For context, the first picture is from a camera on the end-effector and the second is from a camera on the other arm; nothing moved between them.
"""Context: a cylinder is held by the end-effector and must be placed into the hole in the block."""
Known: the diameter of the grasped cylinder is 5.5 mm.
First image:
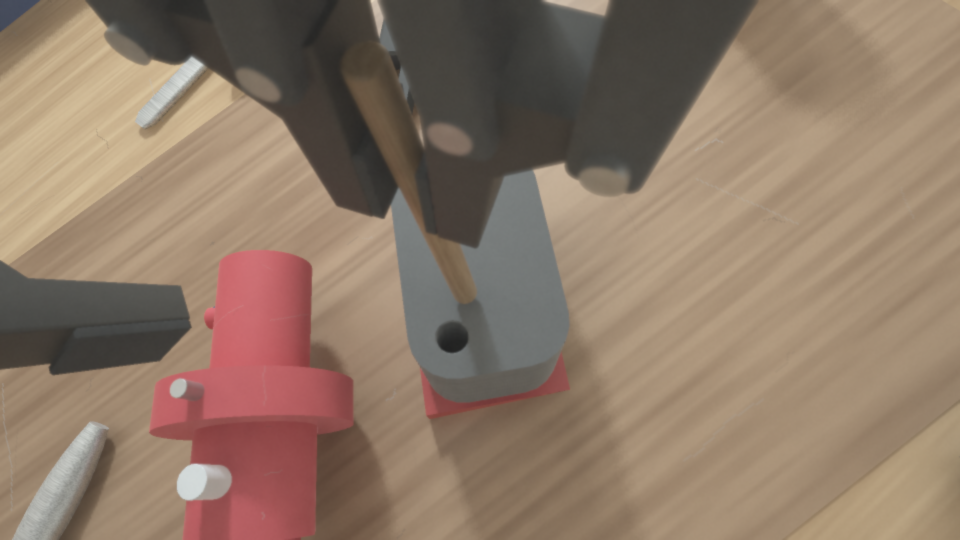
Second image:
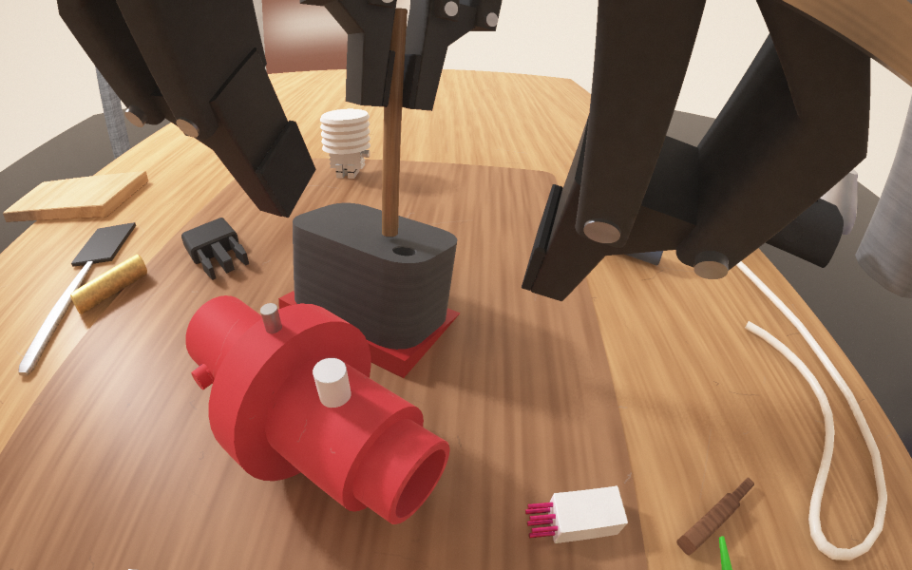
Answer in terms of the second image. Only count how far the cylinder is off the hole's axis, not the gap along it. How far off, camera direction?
8.7 mm too far from the camera.
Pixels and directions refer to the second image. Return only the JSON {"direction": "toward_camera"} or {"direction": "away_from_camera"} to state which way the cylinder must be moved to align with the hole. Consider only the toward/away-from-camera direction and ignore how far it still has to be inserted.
{"direction": "toward_camera"}
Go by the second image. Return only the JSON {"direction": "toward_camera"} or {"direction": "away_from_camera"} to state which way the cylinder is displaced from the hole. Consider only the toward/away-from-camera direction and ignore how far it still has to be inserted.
{"direction": "away_from_camera"}
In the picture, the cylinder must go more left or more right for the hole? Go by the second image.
More right
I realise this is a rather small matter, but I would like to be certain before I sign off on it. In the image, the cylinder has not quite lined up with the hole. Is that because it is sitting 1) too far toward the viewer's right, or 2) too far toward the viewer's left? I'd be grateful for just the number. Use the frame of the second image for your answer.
2
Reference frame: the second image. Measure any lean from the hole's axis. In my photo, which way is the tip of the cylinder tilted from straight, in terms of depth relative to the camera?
Away from the camera
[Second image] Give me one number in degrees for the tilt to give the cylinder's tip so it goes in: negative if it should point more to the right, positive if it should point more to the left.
+4°
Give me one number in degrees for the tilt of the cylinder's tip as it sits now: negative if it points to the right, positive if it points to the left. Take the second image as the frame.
-4°
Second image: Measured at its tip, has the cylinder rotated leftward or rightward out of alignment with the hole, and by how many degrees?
Rightward, 4°
